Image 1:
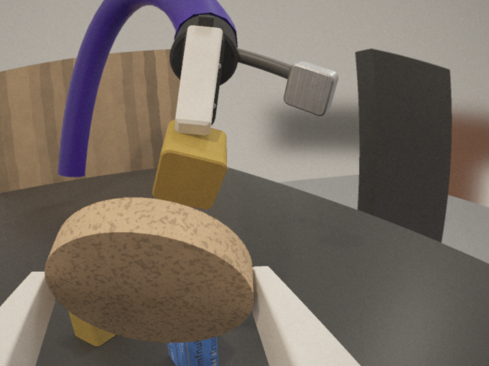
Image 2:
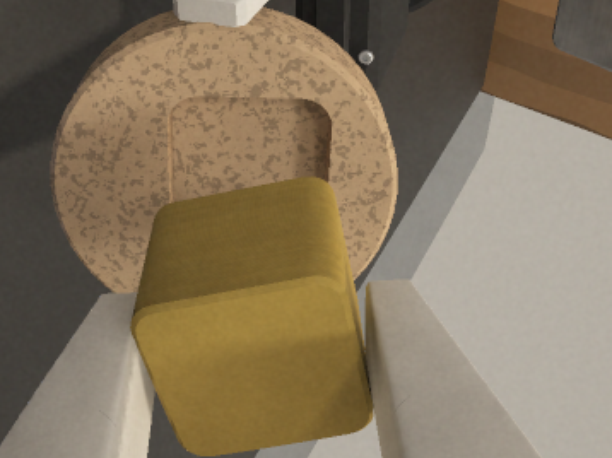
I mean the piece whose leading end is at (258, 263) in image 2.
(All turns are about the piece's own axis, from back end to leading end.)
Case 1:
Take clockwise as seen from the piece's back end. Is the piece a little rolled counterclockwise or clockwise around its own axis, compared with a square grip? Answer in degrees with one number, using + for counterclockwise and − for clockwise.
+9.8
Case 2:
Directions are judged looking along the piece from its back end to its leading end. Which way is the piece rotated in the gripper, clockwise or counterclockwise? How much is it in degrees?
9.8° counterclockwise
